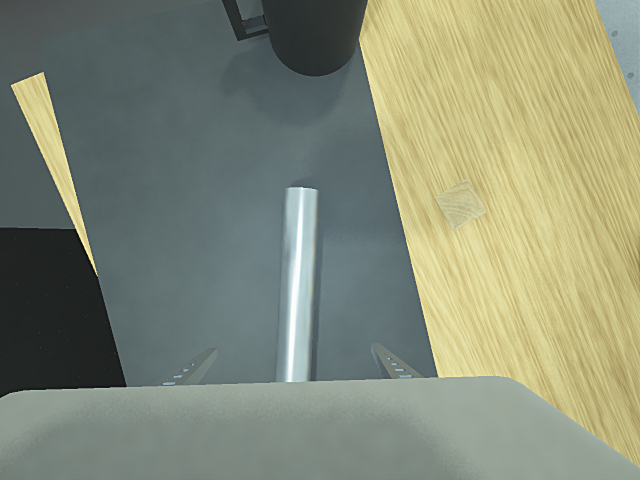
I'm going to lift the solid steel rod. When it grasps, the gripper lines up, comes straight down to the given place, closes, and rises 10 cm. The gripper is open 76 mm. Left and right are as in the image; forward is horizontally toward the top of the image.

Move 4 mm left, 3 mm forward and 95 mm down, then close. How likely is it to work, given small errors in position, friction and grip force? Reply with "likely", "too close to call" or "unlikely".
unlikely
